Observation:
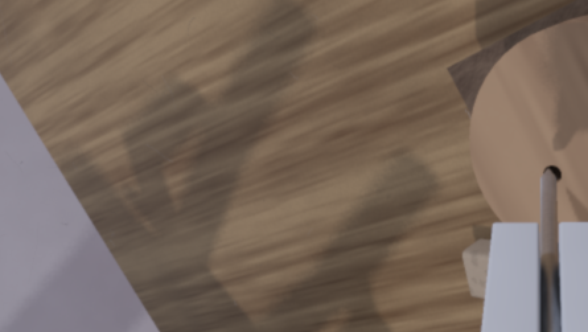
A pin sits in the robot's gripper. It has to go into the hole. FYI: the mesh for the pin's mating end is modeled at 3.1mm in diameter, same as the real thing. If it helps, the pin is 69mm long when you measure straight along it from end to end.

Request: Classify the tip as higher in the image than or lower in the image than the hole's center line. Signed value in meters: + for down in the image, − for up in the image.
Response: -0.0020

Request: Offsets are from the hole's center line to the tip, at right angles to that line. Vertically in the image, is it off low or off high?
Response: High

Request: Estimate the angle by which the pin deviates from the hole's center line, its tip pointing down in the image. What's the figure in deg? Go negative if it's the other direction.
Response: -13

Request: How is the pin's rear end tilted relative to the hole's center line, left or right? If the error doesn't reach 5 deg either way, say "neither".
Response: right
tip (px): (548, 169)
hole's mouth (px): (552, 174)
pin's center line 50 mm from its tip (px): (550, 313)
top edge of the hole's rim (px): (552, 165)
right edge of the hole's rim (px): (561, 175)
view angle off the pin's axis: 25 deg
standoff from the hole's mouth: 0.0046 m
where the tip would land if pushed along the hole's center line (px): (552, 164)
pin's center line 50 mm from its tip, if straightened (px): (479, 245)
